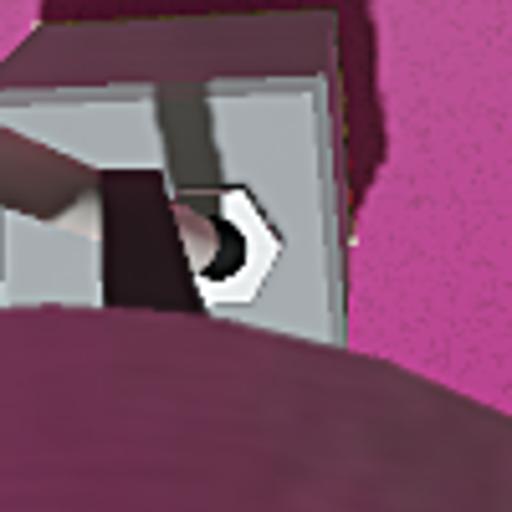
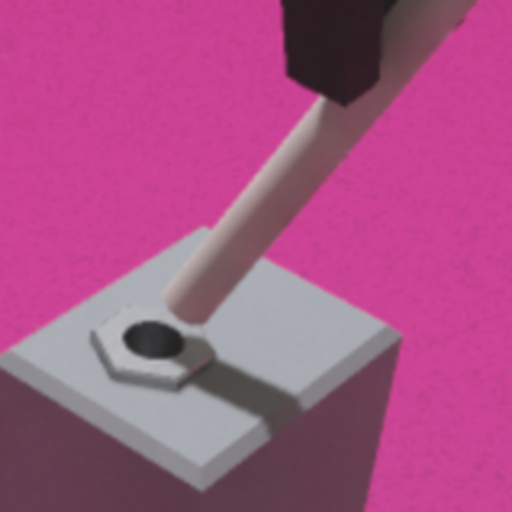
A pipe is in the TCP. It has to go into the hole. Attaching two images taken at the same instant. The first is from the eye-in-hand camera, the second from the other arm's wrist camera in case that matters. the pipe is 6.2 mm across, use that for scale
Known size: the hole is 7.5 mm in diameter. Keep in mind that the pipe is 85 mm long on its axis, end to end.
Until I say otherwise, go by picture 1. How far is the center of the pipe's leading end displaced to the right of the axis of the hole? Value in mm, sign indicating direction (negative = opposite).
-2.8
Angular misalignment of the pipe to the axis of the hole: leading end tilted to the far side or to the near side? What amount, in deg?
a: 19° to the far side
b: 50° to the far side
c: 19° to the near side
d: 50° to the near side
a
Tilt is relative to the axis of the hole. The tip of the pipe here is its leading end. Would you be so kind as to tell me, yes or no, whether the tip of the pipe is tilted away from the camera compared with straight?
Yes
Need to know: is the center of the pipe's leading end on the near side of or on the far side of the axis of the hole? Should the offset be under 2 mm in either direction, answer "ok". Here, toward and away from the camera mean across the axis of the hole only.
ok
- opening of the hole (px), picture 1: [214, 248]
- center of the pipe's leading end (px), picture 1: [189, 242]
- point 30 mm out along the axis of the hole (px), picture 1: [187, 344]
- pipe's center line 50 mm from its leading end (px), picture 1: [18, 173]
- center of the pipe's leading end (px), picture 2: [186, 304]
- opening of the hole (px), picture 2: [153, 340]
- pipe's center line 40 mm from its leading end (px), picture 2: [384, 65]
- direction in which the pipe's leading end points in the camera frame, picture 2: [-0.49, 0.62, 0.61]
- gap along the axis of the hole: 5.4 mm
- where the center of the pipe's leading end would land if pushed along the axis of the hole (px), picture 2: [180, 342]
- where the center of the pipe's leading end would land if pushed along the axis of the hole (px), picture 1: [194, 227]
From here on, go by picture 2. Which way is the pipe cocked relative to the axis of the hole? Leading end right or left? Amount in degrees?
left, 25°
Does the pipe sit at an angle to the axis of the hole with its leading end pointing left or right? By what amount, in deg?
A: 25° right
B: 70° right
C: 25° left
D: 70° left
C
